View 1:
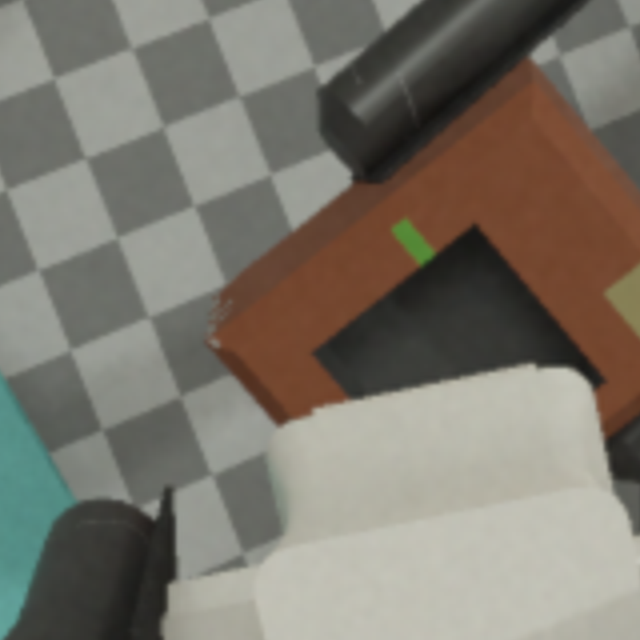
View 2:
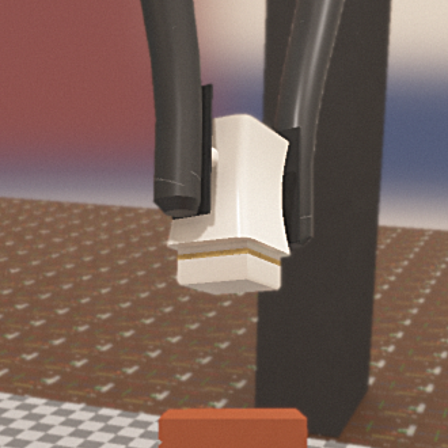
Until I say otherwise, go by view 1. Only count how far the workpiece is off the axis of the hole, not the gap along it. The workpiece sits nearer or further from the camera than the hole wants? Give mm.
Further, 0.9 mm.

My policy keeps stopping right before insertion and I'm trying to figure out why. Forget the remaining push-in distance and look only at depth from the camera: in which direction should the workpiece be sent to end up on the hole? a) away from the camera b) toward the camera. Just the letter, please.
b

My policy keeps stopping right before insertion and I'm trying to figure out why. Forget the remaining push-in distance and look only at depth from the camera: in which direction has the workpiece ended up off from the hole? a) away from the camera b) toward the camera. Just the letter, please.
a

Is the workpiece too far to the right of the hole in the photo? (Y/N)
N

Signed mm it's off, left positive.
1.9 mm

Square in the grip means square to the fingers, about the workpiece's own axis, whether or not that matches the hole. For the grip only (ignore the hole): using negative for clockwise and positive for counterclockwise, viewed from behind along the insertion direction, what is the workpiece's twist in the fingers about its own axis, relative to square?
10°

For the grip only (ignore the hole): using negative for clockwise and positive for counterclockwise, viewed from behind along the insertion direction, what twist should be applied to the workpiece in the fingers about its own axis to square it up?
-10°

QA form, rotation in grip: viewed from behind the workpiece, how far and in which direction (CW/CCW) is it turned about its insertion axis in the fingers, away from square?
10° CCW

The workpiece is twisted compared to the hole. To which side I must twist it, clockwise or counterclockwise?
Counterclockwise

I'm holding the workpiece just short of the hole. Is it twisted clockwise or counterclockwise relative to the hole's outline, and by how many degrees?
Clockwise, 27 degrees.
